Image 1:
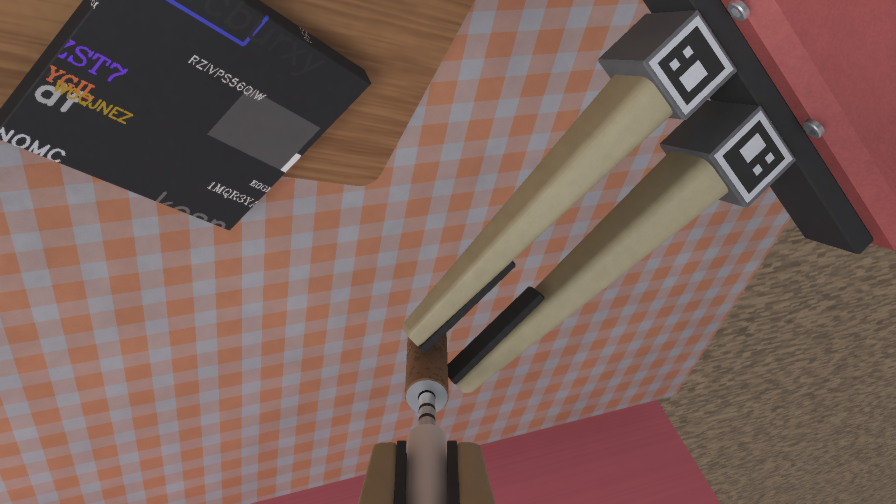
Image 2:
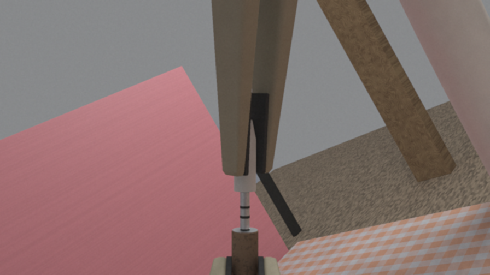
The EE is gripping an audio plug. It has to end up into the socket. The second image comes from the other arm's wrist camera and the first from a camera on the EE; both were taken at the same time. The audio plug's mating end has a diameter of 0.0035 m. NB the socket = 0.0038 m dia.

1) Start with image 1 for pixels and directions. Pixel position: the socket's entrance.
[426, 397]
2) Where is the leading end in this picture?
[427, 397]
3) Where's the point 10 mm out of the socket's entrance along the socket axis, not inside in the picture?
[426, 426]
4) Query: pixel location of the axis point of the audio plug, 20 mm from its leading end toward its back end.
[426, 459]
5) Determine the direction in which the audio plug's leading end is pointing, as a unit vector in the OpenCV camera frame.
[-0.02, -0.45, 0.89]
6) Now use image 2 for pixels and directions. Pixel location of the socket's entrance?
[244, 229]
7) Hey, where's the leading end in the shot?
[244, 229]
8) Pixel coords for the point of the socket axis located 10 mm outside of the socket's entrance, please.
[244, 202]
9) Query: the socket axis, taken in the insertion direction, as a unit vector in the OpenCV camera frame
[0.00, 1.00, 0.02]
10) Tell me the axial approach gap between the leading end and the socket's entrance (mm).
0.2
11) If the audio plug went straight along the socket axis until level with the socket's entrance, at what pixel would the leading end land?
[244, 229]
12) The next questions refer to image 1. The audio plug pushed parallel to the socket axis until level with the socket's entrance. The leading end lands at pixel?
[427, 397]
